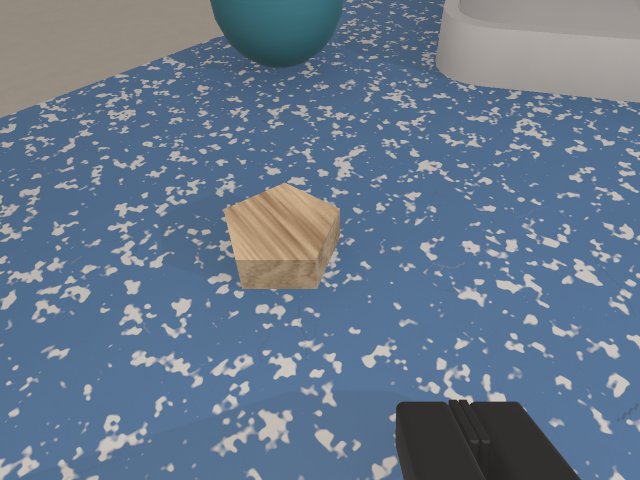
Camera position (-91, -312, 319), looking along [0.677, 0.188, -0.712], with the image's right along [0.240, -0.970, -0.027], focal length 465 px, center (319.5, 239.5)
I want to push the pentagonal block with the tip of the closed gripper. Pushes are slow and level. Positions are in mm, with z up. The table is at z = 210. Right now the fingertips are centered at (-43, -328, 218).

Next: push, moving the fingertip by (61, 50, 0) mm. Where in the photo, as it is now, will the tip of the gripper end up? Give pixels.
(309, 208)

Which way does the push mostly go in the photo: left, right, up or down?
up

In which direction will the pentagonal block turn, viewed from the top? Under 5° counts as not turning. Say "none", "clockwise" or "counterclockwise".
counterclockwise
